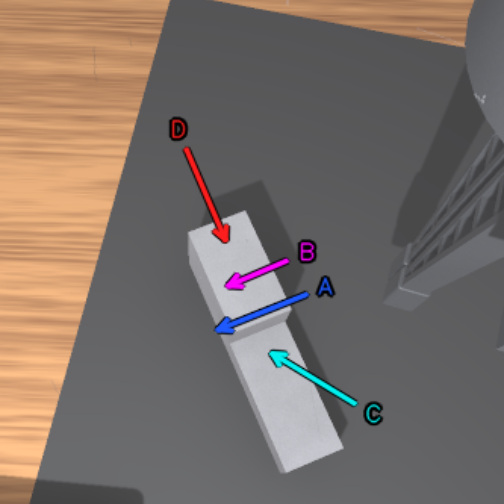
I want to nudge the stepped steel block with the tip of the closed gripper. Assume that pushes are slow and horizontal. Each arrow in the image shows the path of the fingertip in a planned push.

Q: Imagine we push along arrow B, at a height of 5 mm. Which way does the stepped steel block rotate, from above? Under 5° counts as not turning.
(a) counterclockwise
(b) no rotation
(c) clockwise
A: a
